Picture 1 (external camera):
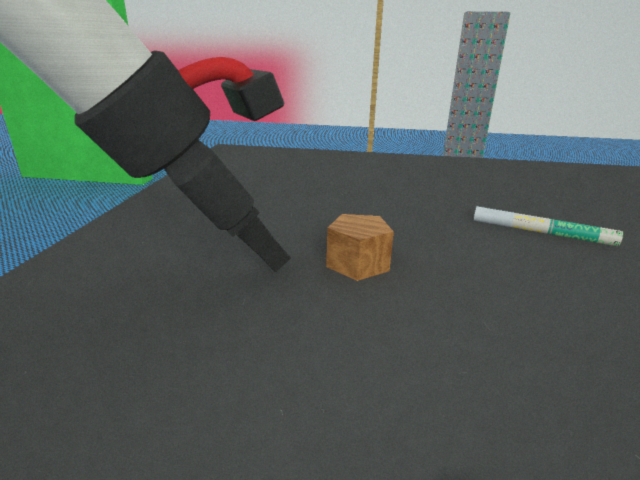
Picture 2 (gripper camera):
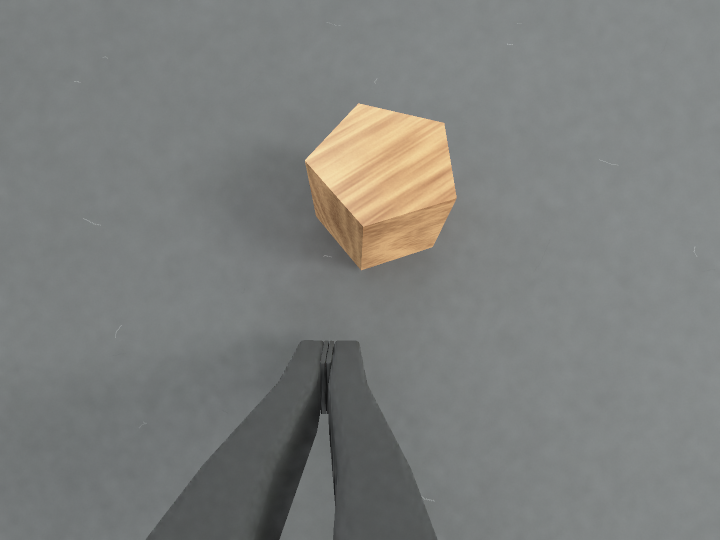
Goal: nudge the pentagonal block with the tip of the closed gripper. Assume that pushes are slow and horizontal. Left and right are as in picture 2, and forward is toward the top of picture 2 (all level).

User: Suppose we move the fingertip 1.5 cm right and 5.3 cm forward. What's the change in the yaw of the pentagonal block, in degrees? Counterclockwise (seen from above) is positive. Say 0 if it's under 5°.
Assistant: 0

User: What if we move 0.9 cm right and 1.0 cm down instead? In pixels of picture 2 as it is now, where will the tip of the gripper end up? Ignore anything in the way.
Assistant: (354, 367)

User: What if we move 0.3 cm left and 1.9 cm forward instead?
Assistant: (323, 311)
